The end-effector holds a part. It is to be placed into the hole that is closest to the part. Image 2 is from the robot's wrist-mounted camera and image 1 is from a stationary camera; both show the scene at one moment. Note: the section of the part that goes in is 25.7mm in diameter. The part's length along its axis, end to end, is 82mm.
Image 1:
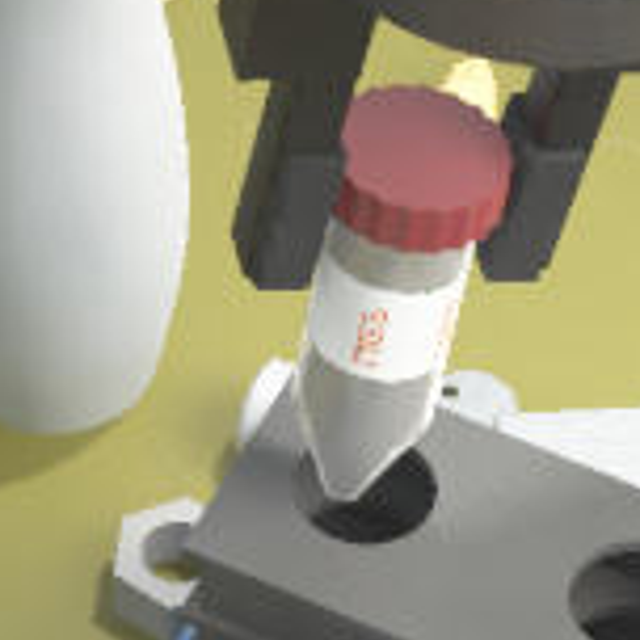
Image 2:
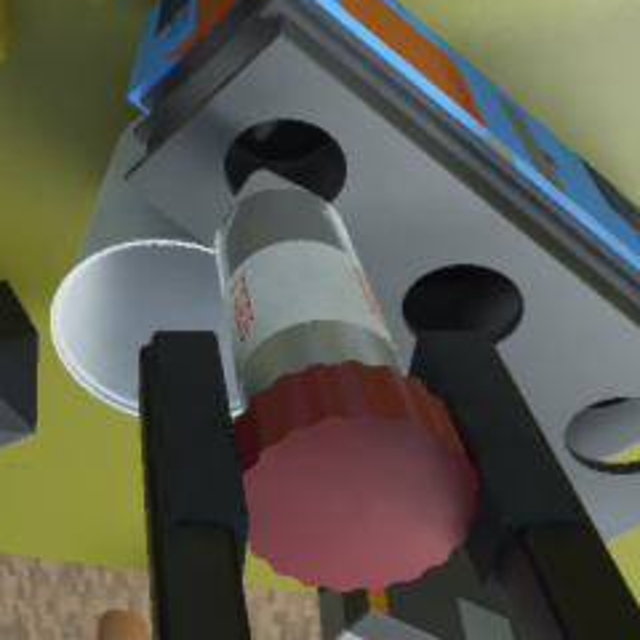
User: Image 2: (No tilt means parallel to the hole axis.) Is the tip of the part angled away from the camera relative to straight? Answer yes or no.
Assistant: yes

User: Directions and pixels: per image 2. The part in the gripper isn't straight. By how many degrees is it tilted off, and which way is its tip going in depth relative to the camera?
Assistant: 4°, tip away from the camera

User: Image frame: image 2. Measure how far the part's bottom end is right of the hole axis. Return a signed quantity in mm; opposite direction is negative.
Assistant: -5.1

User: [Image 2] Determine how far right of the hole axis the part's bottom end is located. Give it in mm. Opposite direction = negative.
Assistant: -5.1

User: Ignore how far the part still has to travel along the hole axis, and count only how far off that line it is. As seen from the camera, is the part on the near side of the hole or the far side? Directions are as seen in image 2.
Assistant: far

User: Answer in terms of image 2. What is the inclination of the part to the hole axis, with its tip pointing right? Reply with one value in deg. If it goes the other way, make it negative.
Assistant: -7

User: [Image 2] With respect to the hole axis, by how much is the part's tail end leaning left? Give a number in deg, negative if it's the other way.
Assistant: -7
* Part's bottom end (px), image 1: (341, 489)
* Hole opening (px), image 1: (364, 486)
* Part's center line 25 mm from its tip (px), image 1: (364, 391)
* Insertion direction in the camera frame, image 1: [-0.02, 0.50, 0.86]
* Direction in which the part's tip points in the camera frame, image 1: [-0.12, 0.59, 0.80]
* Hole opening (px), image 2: (284, 170)
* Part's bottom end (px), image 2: (262, 182)
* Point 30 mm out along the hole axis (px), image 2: (292, 261)
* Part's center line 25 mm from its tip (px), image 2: (281, 249)
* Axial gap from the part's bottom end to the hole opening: 2.7 mm
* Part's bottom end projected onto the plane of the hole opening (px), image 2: (261, 175)
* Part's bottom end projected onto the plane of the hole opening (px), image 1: (340, 498)
